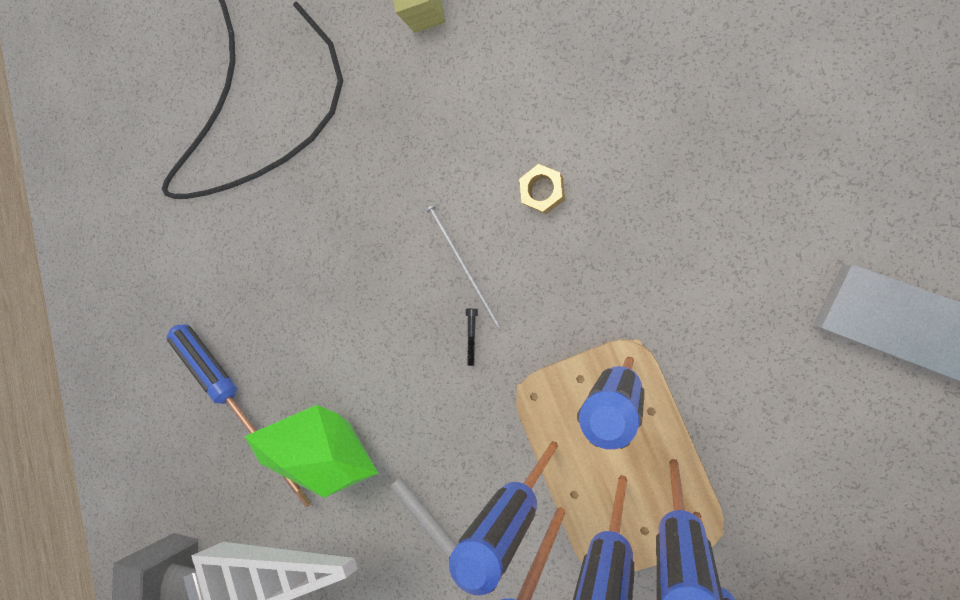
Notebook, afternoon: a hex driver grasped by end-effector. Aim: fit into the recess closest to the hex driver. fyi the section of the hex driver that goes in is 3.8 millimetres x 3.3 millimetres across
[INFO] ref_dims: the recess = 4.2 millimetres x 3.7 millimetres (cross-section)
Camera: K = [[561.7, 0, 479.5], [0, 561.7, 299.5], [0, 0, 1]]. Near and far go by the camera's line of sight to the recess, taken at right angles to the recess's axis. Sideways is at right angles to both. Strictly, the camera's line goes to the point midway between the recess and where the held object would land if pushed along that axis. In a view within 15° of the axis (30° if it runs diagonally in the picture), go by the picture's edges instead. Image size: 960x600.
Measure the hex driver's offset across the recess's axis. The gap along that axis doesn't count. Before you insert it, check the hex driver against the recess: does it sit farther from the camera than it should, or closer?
Closer
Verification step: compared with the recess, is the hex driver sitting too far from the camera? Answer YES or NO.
NO
